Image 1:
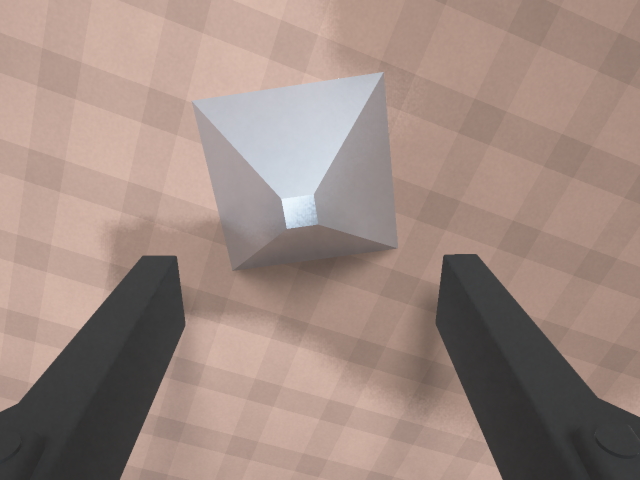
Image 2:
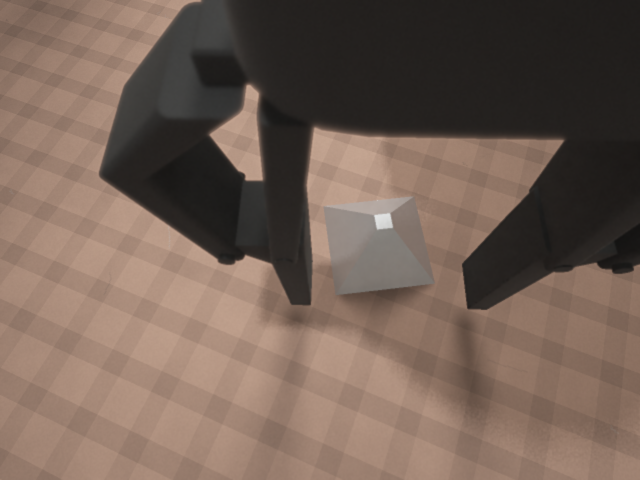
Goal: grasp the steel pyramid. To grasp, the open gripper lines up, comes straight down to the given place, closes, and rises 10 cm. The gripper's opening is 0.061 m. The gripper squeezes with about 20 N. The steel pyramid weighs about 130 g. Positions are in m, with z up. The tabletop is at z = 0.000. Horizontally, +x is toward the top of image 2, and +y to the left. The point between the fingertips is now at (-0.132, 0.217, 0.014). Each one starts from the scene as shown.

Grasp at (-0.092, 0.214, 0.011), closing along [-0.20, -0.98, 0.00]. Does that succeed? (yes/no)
no

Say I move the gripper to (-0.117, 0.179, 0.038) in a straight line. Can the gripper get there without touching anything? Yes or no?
Yes

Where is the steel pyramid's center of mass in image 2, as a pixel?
(378, 237)
